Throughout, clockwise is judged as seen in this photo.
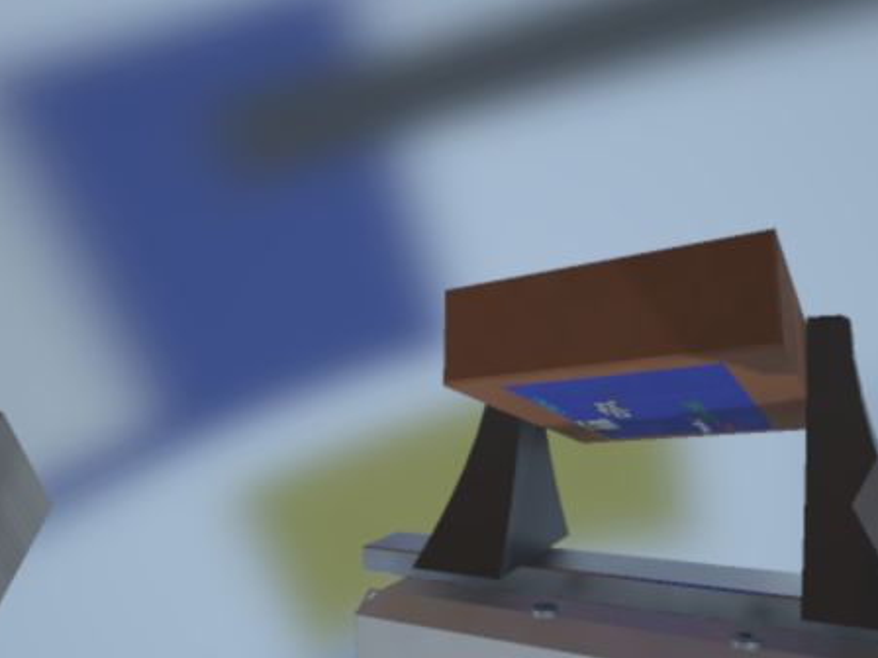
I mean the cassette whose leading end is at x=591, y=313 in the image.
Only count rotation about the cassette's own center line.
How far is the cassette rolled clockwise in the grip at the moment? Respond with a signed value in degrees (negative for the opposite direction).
-5

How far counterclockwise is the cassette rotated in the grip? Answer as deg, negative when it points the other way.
5

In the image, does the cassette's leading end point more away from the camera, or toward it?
Toward
